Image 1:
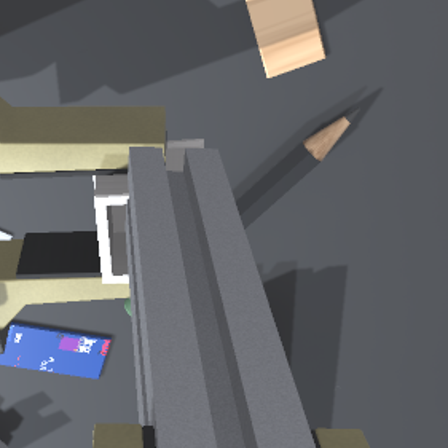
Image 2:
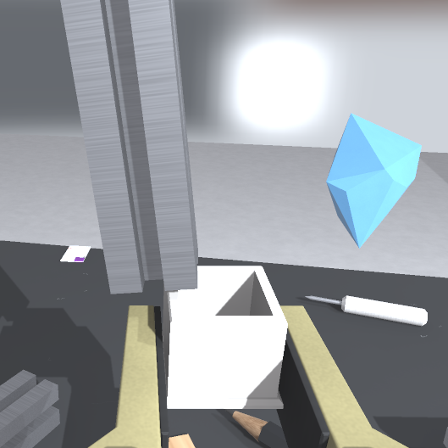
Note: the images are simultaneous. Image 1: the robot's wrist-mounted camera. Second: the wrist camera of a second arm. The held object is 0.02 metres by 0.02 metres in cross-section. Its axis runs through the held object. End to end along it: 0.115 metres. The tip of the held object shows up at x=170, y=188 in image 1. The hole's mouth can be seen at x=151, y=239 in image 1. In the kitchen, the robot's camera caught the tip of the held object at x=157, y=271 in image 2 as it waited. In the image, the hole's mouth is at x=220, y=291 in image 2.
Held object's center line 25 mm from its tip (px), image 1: x=178, y=234
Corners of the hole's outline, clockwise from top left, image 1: x=105, y=205, x=192, y=200, x=194, y=271, x=112, y=275
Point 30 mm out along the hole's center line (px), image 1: x=153, y=314
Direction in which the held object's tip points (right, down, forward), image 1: [0.00, -0.47, 0.89]
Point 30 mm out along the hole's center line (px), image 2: x=230, y=171
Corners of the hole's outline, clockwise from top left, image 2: x=175, y=270, x=254, y=270, x=273, y=315, x=181, y=315
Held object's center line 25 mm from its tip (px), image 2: x=144, y=173
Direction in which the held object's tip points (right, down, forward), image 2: [0.13, 0.92, 0.38]
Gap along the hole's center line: 2.4 mm
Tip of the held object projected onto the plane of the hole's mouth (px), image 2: x=156, y=279
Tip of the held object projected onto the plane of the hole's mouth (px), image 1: x=170, y=183
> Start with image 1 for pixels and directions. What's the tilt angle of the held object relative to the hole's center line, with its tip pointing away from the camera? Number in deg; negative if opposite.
8
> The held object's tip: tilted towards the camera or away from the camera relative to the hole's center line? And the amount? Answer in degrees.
8° away
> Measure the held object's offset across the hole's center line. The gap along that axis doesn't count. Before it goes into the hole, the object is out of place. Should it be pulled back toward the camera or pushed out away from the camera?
Pushed out
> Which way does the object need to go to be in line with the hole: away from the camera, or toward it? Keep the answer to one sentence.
It needs to go away from the camera.
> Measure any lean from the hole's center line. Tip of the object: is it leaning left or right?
Left.
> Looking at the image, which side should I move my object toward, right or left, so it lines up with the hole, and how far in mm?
Left, 5.1 mm
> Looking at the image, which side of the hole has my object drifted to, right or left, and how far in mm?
Right, 5.1 mm
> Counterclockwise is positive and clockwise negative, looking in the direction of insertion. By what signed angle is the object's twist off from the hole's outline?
-6°
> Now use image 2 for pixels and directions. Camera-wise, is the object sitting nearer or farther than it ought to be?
farther
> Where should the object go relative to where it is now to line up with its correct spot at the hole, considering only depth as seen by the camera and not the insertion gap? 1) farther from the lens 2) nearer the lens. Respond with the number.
2
